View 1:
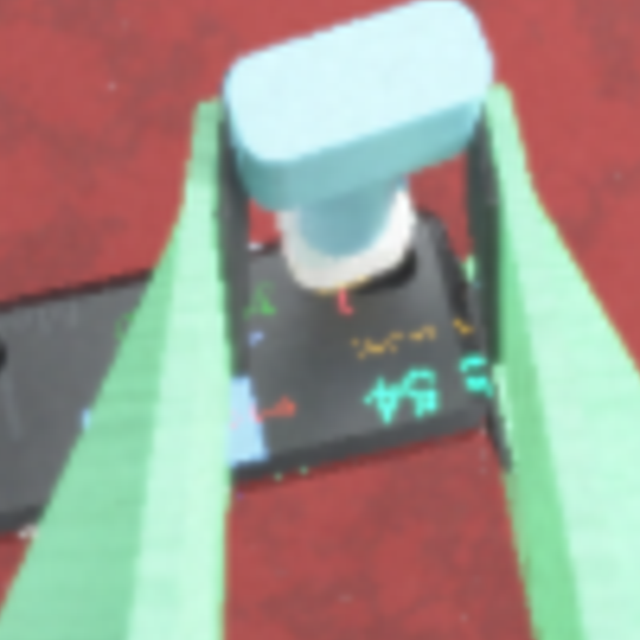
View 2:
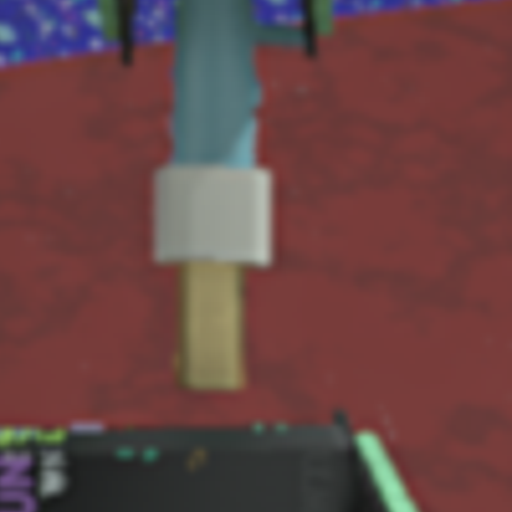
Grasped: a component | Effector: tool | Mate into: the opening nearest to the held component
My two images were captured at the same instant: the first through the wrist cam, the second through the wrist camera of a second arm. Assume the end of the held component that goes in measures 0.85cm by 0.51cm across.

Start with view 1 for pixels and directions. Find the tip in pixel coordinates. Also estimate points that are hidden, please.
[339, 267]
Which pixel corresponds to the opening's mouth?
[379, 266]
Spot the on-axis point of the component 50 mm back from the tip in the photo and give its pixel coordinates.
[351, 155]
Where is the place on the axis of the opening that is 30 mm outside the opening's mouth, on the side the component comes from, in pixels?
[378, 210]
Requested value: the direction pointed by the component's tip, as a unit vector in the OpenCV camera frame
[-0.05, 0.36, 0.93]
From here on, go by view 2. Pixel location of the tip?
[208, 388]
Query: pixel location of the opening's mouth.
[248, 424]
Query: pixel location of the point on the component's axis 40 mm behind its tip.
[213, 72]
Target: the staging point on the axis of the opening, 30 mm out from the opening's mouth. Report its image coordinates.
[242, 185]
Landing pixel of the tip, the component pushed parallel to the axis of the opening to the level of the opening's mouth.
[208, 424]
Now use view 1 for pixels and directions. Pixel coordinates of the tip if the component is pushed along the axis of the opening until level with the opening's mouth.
[340, 275]
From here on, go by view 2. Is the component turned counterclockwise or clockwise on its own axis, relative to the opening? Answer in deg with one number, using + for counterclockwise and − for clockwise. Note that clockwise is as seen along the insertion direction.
6
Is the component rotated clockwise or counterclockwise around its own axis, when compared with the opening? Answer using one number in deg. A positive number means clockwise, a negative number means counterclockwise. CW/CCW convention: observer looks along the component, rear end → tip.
-6
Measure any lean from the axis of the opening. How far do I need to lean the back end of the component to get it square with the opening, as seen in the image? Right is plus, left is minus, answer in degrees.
-3°
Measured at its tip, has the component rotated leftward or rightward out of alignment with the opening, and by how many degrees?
Leftward, 3°
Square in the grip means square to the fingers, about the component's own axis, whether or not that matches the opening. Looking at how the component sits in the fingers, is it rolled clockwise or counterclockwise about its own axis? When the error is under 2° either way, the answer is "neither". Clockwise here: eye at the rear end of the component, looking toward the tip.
Counterclockwise
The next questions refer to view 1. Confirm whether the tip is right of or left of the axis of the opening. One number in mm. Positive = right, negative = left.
-5
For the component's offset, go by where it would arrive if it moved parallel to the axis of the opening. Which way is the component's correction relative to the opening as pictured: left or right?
Right
